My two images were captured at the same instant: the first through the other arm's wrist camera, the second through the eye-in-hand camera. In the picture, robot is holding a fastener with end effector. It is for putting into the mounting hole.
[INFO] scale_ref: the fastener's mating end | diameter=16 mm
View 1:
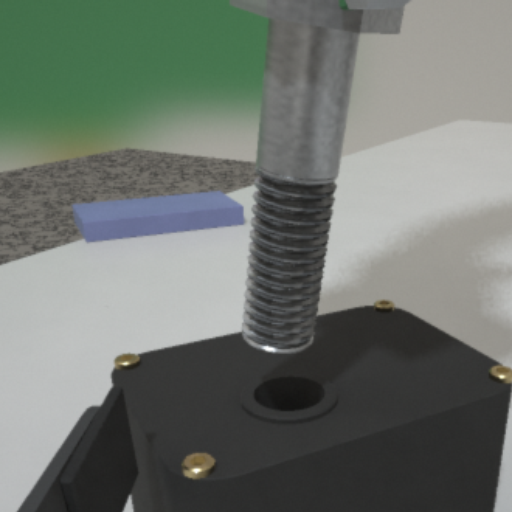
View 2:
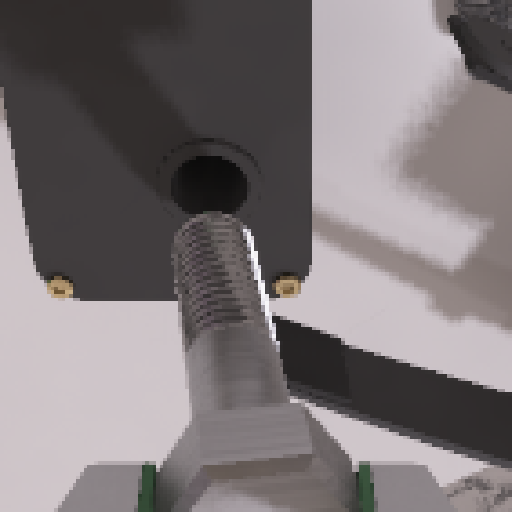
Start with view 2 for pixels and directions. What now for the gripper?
Swing the fastener's back end 7° left and 6° away from the camera, pivoting on its leading end. Shift the fastener 1 mm left and 3 mm toward the camera. Then slide it straight in.
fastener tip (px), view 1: (277, 337)
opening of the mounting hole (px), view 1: (289, 393)
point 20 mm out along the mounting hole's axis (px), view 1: (286, 311)
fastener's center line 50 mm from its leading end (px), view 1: (306, 89)
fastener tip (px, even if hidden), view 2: (212, 244)
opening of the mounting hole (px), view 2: (209, 188)
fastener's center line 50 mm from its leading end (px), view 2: (242, 418)
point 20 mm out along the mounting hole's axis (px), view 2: (204, 248)
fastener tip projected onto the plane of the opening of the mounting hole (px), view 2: (214, 199)
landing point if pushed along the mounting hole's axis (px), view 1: (279, 398)
